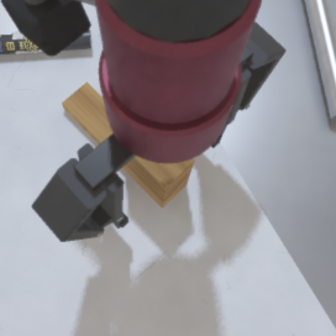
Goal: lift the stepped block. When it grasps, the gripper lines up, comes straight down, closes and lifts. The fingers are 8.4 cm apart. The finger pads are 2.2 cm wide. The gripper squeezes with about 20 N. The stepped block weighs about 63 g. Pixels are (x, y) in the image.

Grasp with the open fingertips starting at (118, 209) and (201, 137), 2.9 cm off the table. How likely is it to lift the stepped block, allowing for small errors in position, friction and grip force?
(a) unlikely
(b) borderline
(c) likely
c
